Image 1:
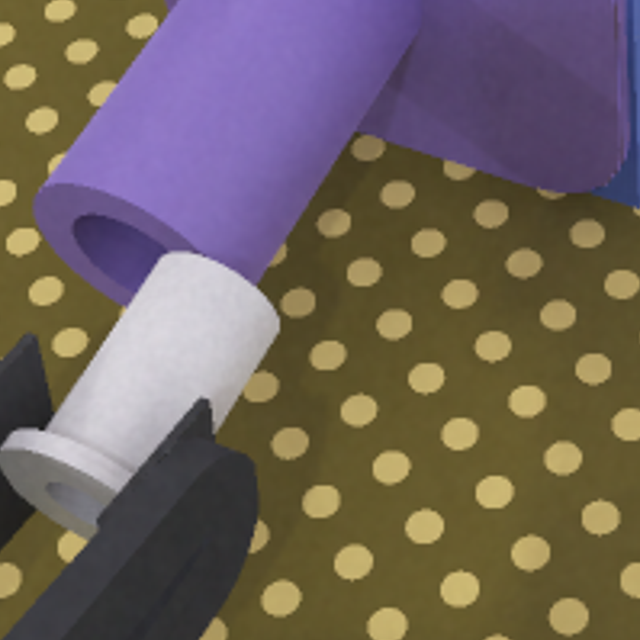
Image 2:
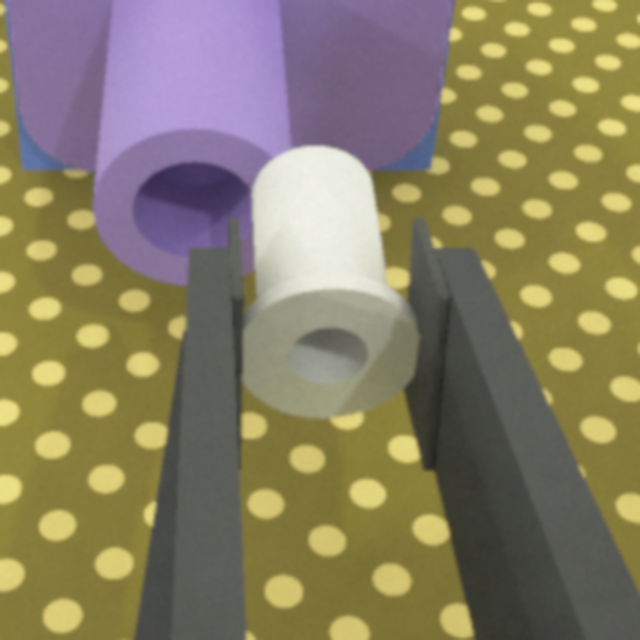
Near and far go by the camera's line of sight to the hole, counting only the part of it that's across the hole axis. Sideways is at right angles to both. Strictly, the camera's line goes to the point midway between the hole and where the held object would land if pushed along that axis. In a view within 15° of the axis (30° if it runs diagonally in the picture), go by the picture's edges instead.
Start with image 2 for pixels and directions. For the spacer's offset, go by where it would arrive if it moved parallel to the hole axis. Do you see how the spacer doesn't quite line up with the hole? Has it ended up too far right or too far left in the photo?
It's ended up too far right.
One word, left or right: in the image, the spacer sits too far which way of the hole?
right
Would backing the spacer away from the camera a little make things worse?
No
